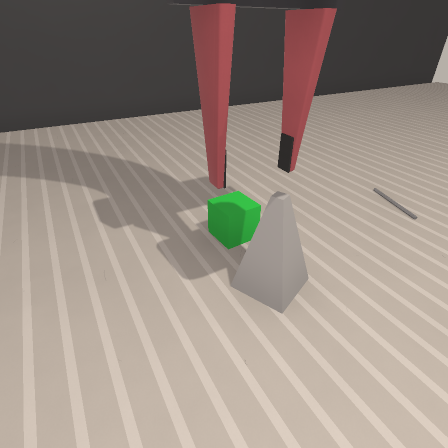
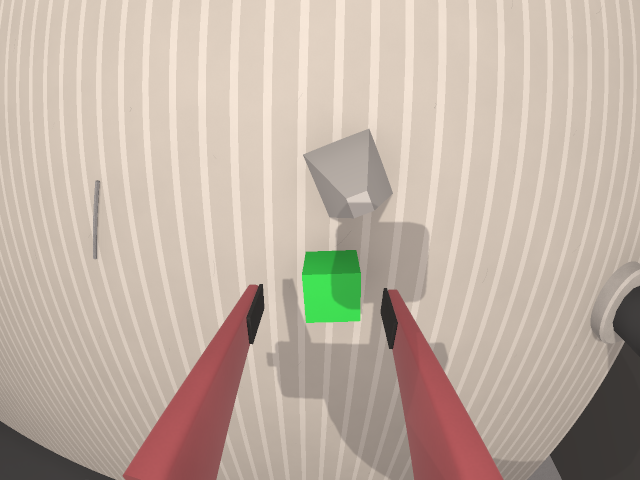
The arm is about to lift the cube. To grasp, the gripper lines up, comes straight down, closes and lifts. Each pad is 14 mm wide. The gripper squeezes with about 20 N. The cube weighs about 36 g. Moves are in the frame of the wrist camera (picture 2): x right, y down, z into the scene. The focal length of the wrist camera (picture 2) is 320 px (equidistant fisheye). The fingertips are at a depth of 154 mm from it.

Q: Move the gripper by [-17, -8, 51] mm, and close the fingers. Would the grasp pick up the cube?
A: No

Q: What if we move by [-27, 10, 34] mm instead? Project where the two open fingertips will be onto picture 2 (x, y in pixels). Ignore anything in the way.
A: [230, 301] and [324, 306]

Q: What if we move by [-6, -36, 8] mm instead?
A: [254, 224] and [367, 227]
